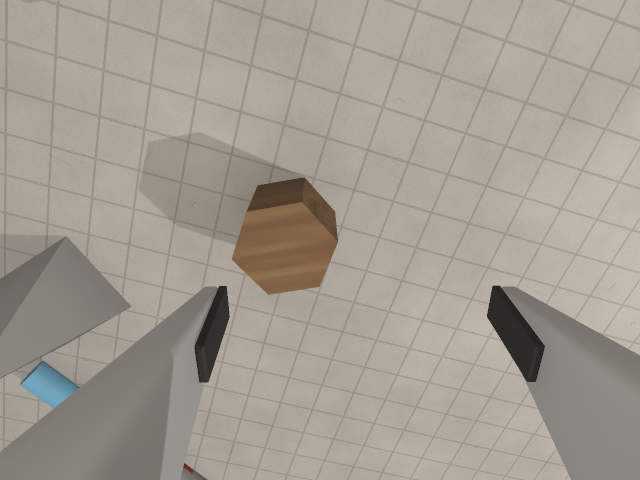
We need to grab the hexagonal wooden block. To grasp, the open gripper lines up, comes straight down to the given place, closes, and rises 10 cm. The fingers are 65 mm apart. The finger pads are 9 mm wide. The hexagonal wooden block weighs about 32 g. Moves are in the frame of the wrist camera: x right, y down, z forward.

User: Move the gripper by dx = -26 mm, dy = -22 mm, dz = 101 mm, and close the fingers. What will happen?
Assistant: It's held firmly, and lifts cleanly.

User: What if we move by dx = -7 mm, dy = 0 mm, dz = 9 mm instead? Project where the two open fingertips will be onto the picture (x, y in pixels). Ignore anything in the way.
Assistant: [210, 296] and [451, 296]

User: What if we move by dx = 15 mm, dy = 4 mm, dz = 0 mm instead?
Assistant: [288, 317] and [548, 316]
